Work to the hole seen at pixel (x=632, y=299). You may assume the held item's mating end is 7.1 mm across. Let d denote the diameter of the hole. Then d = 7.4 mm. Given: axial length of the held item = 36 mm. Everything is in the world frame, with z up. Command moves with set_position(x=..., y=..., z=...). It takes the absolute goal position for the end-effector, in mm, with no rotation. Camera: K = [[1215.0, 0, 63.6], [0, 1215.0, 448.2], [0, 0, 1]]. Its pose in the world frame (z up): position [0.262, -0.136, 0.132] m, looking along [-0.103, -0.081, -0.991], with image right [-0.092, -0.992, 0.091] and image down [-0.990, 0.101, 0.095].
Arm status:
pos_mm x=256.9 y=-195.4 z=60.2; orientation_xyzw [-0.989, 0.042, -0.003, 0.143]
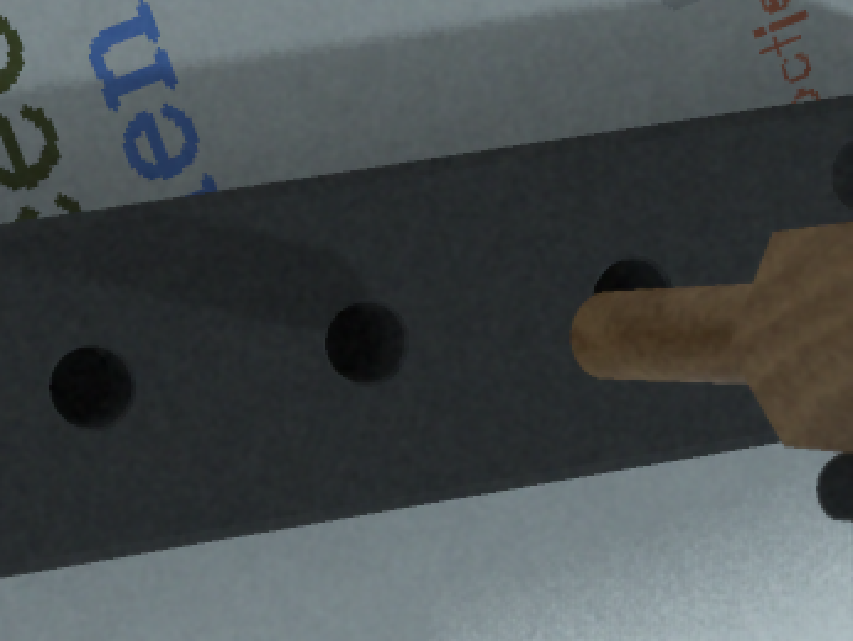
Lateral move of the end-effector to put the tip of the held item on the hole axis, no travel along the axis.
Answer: set_position(x=259.4, y=-204.5, z=60.2)
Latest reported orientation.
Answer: [-0.989, 0.042, -0.003, 0.143]
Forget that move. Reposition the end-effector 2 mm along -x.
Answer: set_position(x=254.9, y=-195.4, z=60.2)
